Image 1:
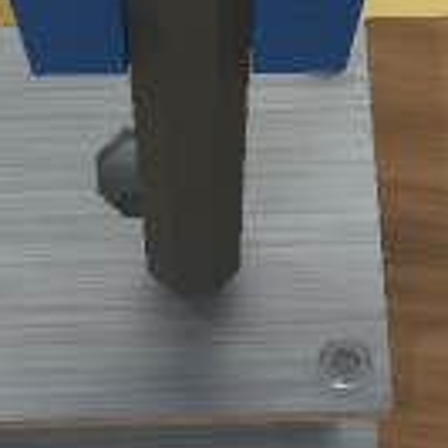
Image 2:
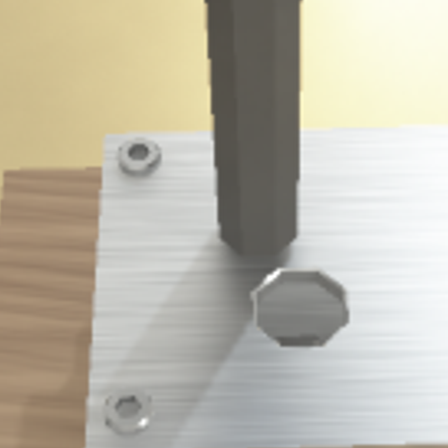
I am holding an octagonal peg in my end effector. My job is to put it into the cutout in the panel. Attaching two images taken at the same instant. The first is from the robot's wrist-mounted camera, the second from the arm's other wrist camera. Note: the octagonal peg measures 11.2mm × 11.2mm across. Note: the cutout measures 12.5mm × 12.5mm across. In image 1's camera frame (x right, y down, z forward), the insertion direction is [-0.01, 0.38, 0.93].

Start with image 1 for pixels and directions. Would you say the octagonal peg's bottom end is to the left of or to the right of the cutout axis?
right
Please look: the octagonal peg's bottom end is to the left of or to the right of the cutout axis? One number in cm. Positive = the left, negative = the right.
-0.5
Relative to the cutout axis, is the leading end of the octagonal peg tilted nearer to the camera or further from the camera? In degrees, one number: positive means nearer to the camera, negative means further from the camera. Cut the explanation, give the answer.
0
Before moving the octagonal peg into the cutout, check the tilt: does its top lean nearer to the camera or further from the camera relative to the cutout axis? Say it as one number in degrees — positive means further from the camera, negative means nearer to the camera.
0
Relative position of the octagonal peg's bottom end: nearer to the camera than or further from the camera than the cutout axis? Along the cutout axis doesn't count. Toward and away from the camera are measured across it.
nearer
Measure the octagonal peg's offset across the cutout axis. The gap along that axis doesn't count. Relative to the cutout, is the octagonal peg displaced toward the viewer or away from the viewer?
Toward the viewer
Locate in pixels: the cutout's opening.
(146, 171)
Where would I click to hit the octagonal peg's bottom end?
(193, 254)
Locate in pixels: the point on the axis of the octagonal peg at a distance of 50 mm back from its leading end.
(188, 42)
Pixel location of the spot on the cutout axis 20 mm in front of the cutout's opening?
(140, 92)
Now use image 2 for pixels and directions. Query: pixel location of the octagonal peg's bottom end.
(258, 227)
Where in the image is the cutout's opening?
(300, 306)
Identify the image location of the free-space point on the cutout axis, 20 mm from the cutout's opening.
(302, 222)
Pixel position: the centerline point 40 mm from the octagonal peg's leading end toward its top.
(254, 30)
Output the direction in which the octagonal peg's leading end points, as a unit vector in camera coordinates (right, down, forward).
[-0.01, 0.63, 0.78]
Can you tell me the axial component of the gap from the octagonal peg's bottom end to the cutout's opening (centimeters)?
0.2 cm
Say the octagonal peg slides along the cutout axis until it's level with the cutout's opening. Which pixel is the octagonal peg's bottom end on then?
(258, 235)
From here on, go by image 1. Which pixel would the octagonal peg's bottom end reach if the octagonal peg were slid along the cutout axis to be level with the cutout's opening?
(193, 260)
